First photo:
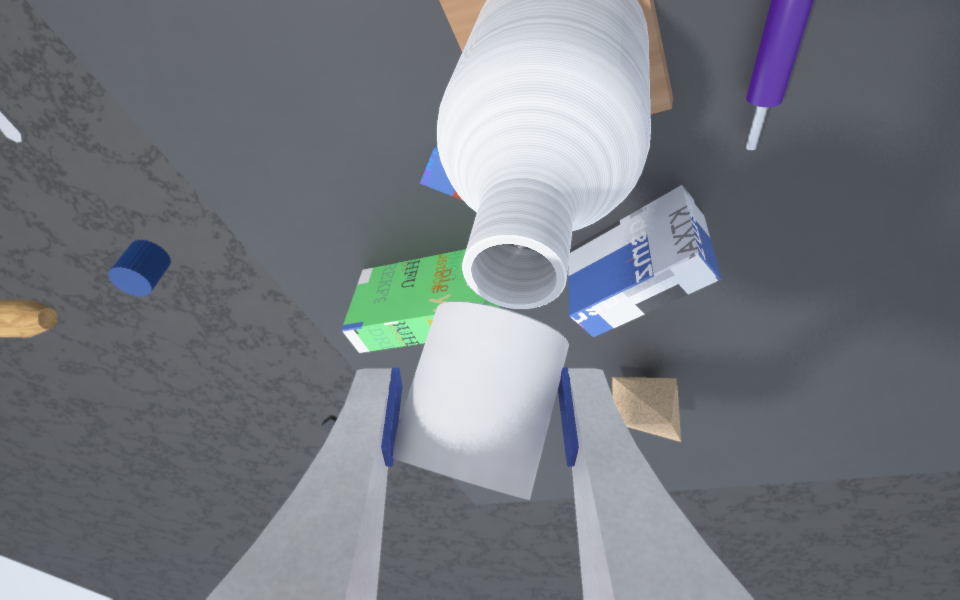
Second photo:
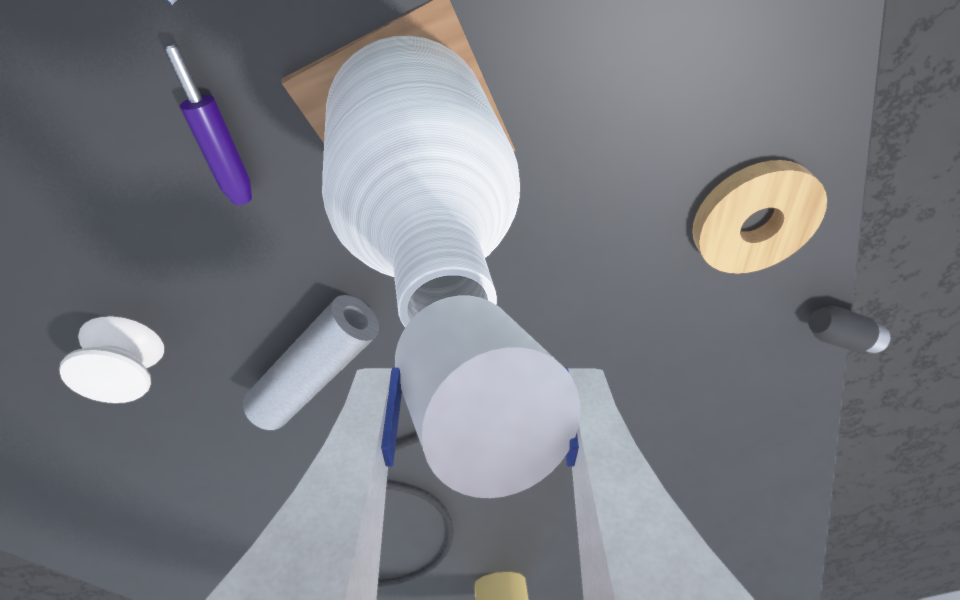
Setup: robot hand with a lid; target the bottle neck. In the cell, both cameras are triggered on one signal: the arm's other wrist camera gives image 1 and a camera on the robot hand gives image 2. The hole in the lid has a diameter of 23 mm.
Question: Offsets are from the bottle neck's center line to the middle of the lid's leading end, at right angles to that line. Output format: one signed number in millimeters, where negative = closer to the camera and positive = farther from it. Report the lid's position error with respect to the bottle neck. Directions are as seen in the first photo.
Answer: -0.7
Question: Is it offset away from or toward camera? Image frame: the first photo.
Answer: Toward
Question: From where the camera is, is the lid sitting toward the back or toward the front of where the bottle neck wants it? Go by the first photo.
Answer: front
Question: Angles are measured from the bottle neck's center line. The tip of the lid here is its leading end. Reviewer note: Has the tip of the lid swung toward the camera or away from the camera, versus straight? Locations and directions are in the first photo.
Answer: The tip has swung 24° toward the camera.
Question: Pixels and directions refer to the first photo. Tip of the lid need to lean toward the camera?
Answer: No
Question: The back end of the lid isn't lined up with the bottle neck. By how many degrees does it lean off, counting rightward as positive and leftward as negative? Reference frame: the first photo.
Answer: -5°
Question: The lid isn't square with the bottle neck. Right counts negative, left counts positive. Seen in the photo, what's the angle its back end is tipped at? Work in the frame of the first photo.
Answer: 5°
